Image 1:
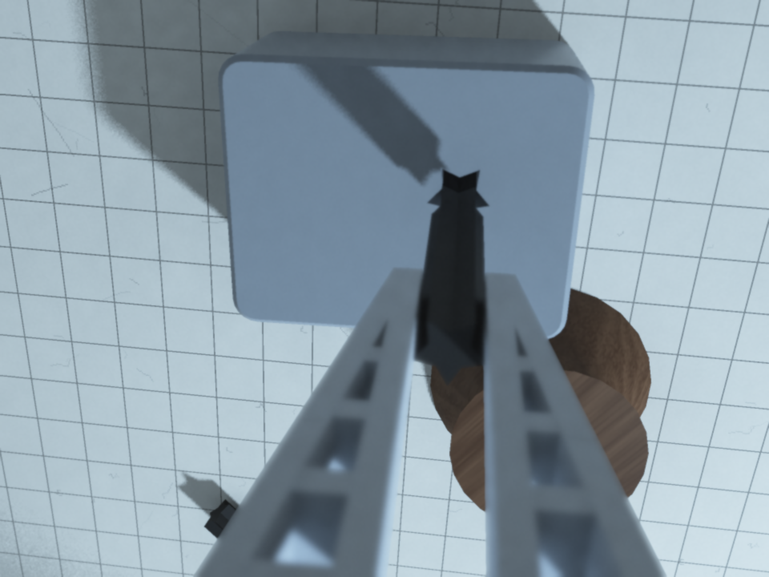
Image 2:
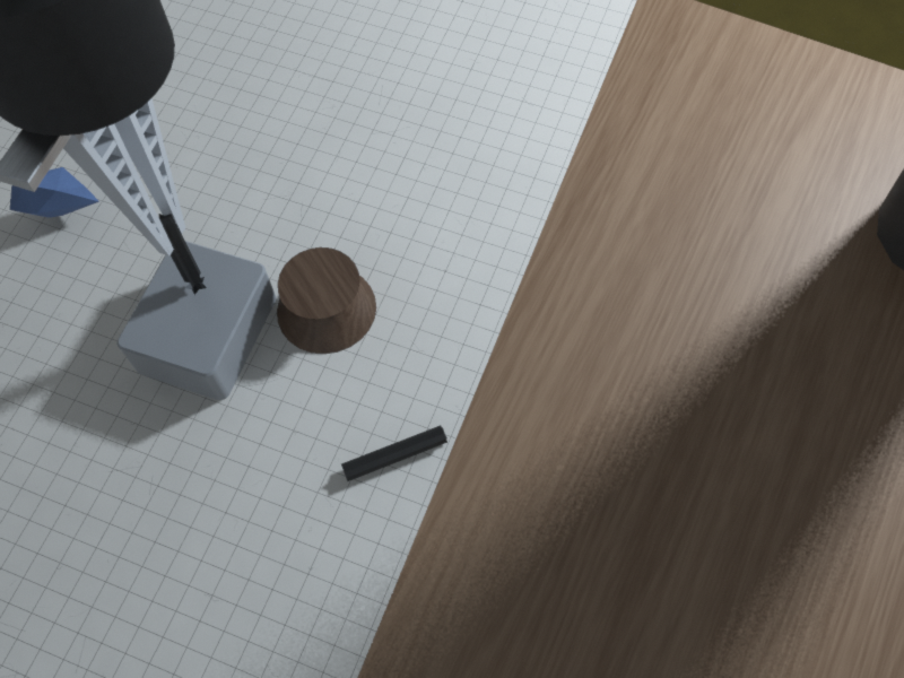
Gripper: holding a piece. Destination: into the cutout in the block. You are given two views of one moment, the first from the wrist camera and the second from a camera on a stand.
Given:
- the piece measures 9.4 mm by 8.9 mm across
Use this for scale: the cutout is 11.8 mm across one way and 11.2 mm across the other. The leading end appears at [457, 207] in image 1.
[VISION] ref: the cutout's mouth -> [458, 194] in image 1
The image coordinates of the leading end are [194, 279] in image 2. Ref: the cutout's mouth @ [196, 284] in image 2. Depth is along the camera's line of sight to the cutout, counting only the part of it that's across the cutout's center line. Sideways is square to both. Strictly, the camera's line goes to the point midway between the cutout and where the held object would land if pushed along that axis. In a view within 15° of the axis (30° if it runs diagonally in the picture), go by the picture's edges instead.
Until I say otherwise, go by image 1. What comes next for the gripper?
It's lined up and straight, so push it straight in.
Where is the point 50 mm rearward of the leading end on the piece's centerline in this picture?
[450, 339]
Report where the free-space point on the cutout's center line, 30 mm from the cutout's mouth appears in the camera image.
[454, 256]
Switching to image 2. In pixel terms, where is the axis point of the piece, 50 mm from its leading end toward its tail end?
[165, 224]
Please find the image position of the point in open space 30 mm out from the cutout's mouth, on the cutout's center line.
[180, 254]
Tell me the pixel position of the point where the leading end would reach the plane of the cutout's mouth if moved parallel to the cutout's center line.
[197, 285]
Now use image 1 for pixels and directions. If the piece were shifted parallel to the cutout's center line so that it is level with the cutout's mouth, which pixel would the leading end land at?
[458, 197]
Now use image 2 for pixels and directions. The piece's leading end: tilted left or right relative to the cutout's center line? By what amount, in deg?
0°
